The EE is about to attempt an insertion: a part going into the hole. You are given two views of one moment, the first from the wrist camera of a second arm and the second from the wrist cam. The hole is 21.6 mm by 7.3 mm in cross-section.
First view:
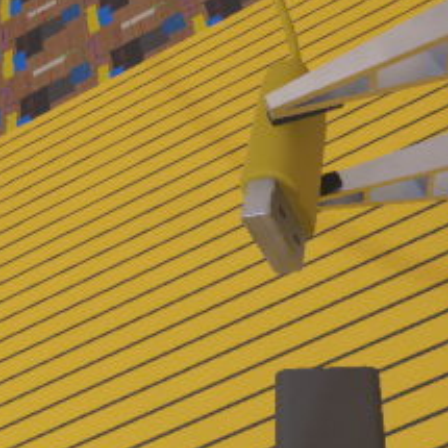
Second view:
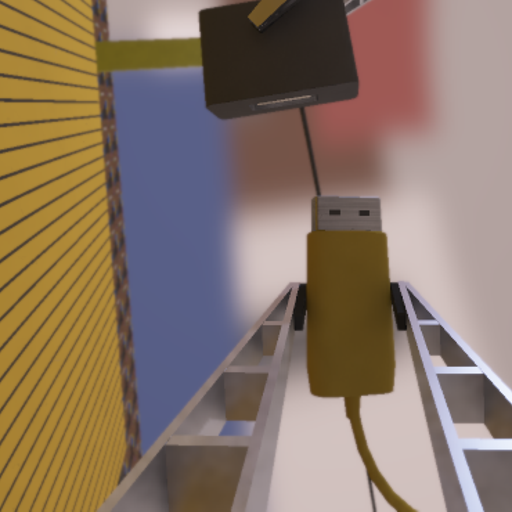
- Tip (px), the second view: (345, 198)
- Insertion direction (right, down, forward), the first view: [0.01, 0.86, -0.51]
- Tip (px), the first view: (272, 245)

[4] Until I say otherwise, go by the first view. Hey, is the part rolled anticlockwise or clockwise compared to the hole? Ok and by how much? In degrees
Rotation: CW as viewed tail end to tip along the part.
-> Clockwise, 17°
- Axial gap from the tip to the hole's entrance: 31.6 mm
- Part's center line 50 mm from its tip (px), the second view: (351, 382)
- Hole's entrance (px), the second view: (284, 102)
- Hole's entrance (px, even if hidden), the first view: (326, 405)

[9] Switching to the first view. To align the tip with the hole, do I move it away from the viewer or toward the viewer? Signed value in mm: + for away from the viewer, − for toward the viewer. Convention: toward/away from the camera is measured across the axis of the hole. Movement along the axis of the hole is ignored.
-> +14.0
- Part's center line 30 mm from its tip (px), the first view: (287, 151)
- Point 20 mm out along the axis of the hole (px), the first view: (322, 319)
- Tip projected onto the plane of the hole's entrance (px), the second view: (330, 103)

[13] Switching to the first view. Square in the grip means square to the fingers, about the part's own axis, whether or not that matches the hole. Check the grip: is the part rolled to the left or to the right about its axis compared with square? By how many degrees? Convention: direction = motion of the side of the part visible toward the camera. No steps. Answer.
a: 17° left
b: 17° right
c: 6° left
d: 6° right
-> a
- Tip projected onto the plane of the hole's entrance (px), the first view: (272, 385)
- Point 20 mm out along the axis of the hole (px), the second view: (292, 165)

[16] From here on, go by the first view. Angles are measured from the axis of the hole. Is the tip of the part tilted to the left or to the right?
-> The tip is tilted to the left.

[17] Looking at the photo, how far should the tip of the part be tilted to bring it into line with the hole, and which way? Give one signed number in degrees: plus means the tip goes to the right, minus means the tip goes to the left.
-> 7°

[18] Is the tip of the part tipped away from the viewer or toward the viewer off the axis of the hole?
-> Toward

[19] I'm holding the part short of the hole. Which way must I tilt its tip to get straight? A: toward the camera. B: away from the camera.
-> B
